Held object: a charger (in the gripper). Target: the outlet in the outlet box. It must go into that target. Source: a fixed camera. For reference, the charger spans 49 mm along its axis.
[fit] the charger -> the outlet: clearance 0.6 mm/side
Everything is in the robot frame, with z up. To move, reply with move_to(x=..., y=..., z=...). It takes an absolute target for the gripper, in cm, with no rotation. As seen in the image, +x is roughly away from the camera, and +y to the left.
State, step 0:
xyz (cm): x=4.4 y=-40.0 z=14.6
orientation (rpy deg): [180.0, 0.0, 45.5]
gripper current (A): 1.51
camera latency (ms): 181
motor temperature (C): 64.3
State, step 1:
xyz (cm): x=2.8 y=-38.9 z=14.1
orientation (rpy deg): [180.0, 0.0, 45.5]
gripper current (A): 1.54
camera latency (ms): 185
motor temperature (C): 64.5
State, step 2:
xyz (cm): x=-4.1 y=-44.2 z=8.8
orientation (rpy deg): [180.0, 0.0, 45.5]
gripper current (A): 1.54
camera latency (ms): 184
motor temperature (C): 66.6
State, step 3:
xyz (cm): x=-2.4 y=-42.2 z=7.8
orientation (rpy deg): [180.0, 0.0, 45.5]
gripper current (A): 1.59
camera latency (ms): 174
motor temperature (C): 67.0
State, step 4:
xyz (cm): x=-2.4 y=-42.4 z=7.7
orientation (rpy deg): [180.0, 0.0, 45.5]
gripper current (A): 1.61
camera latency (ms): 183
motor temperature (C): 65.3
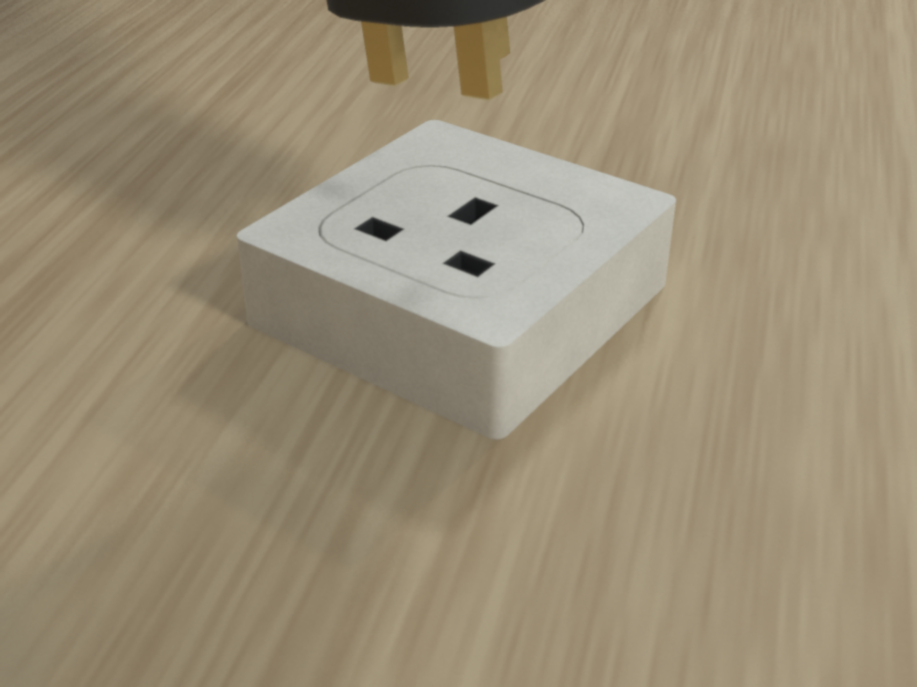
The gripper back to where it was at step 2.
move_to(x=-4.1, y=-44.2, z=8.8)
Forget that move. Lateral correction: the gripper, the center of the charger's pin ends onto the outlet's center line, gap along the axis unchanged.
move_to(x=-2.8, y=-42.1, z=7.7)
